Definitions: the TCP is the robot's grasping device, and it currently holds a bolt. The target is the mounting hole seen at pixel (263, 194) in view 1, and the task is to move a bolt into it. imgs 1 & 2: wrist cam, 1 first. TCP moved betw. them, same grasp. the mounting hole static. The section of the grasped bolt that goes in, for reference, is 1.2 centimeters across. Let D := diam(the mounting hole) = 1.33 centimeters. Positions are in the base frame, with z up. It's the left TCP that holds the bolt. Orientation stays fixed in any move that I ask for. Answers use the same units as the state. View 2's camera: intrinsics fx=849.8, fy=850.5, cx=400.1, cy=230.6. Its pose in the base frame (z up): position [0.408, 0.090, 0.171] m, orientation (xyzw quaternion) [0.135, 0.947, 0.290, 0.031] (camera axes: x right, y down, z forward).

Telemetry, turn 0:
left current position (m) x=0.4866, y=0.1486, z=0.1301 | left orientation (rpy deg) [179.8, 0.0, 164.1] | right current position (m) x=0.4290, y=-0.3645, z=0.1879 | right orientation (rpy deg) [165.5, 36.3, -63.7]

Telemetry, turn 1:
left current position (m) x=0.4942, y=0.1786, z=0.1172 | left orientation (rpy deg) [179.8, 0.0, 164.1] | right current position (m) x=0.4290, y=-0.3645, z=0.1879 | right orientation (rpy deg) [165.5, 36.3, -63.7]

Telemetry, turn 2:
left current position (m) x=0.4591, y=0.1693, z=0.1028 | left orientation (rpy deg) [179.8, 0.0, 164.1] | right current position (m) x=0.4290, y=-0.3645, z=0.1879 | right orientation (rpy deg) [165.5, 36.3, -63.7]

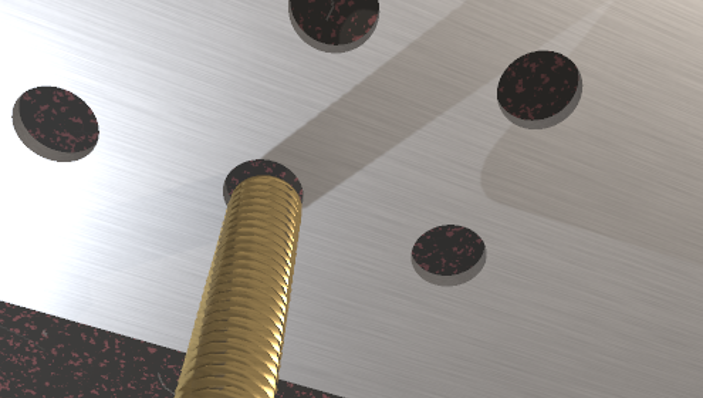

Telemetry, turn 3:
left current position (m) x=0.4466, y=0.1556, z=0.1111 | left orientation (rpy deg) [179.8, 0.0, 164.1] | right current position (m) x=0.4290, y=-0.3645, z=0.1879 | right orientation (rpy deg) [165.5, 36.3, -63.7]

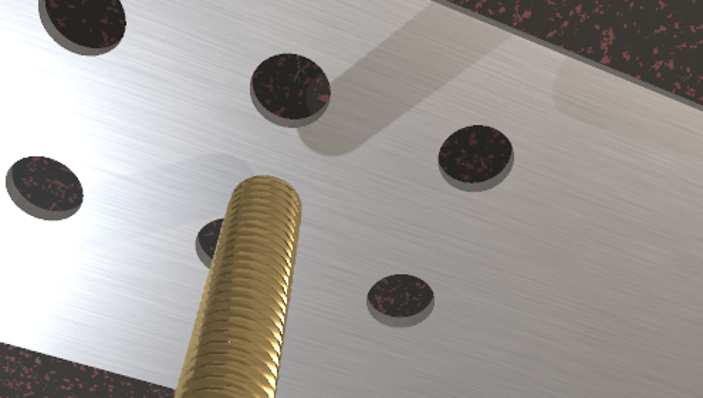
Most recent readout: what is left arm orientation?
[179.8, 0.0, 164.1]

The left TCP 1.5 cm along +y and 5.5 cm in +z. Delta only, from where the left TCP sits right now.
x=0.0000, y=0.0150, z=0.0550
